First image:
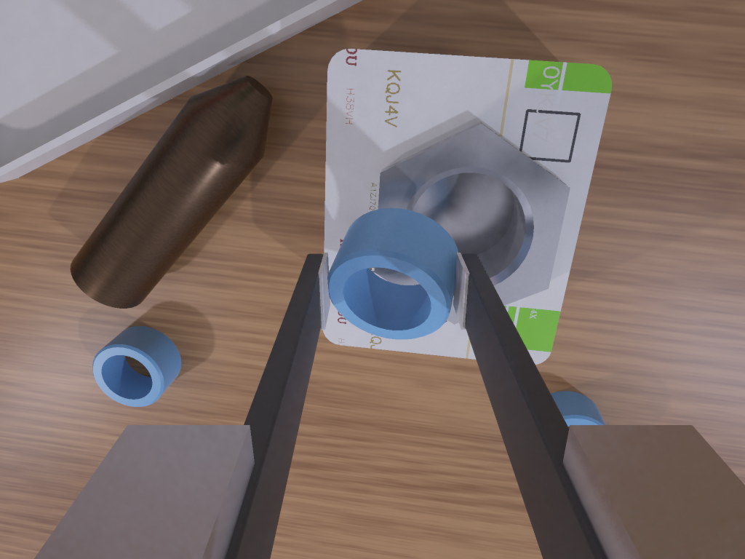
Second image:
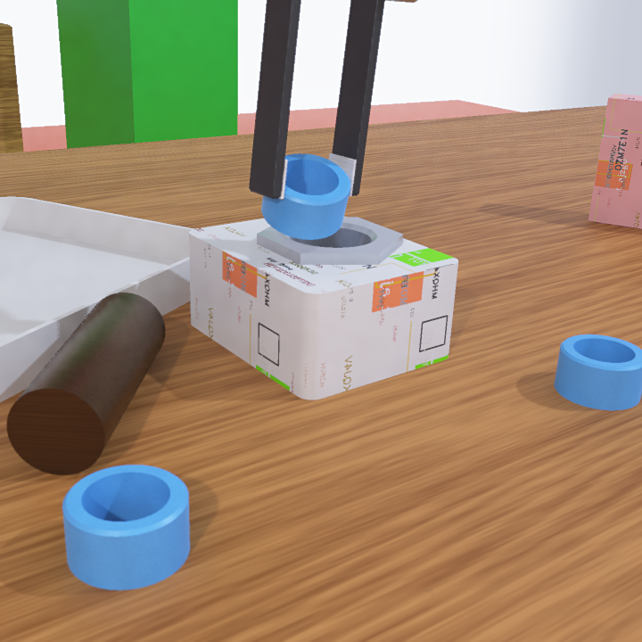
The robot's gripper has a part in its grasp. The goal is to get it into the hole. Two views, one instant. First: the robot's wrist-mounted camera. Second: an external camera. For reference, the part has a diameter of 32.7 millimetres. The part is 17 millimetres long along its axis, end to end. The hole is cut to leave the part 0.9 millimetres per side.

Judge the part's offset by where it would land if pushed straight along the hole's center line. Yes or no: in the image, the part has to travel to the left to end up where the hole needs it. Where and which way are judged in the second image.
No
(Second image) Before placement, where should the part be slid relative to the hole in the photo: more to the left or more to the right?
It should be slid more to the right.
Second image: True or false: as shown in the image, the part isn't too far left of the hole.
False
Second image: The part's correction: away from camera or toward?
Away from the camera.
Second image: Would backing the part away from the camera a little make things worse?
No
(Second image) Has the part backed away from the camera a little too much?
No
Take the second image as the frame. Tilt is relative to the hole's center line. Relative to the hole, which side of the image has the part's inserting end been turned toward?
Left
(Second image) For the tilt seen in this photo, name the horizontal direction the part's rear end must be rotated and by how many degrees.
Left, 8°
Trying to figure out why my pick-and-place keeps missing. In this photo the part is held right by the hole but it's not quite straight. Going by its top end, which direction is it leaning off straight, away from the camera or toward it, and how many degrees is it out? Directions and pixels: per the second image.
Toward the camera, 22°
